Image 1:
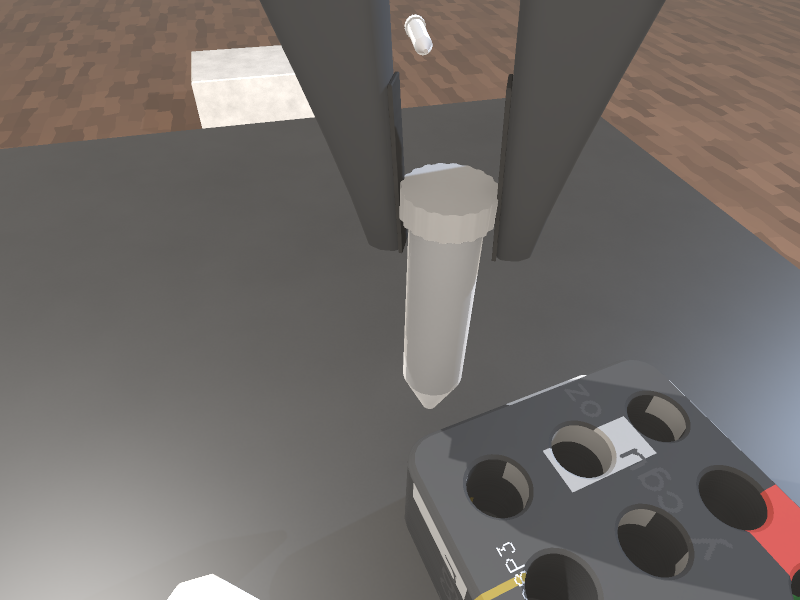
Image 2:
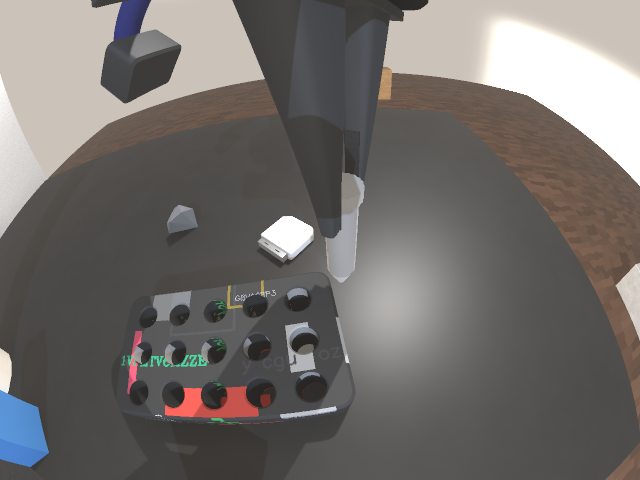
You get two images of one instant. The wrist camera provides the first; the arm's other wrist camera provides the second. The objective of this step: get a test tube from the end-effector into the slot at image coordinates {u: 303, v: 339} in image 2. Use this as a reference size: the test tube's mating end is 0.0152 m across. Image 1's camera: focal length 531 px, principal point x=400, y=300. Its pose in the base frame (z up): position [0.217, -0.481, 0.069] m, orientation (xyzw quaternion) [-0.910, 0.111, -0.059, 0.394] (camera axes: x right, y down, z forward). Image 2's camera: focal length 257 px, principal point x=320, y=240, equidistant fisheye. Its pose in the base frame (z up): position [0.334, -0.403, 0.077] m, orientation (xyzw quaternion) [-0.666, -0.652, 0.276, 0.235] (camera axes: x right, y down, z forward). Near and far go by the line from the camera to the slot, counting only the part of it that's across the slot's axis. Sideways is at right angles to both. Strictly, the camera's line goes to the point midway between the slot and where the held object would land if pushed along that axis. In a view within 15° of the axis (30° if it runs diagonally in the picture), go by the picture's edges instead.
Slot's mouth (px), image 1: x=582, y=448
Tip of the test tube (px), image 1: x=429, y=403
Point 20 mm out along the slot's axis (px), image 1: x=603, y=403
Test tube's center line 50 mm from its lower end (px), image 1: x=442, y=261
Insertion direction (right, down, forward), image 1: [-0.02, 0.73, 0.68]
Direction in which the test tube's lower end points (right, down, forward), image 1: [-0.02, 0.73, 0.68]
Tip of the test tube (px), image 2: x=341, y=279
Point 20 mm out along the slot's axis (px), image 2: x=298, y=325
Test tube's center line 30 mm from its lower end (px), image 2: x=341, y=246
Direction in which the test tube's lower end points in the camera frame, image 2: [0.06, 0.67, 0.74]
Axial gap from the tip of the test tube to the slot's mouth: 3 mm
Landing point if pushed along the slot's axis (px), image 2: x=341, y=282
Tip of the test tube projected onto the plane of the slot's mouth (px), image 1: x=428, y=409

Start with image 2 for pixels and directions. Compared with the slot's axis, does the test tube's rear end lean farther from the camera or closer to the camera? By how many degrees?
0.0°

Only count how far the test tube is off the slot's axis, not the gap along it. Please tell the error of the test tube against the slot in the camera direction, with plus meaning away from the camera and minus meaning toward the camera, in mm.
+34 mm

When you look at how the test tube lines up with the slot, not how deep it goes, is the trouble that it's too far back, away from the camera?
Yes

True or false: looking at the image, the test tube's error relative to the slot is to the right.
True

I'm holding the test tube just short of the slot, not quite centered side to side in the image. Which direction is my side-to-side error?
Rightward.

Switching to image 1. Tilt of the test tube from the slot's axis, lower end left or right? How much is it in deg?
0.0°
